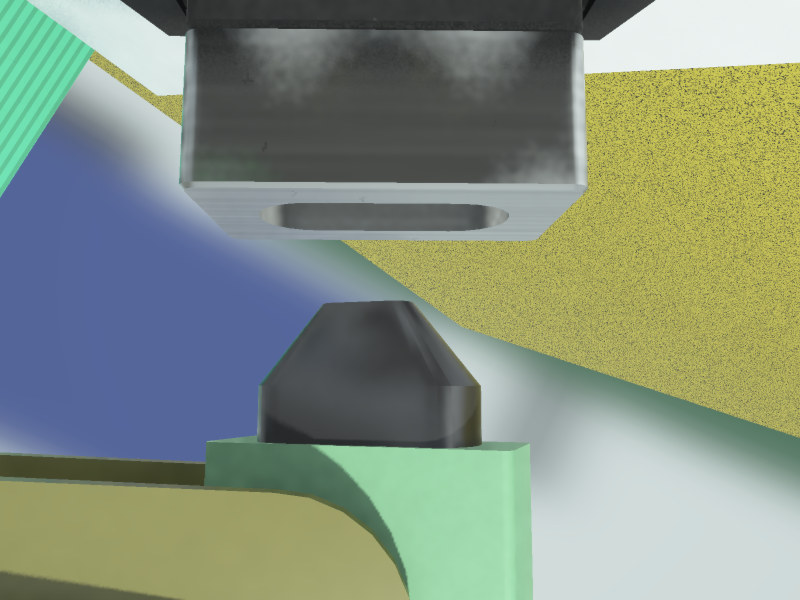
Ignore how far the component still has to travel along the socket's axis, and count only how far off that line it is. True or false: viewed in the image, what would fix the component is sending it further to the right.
True
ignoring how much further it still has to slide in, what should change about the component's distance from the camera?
make it farther
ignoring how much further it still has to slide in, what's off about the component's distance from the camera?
it's too close
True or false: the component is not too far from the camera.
True
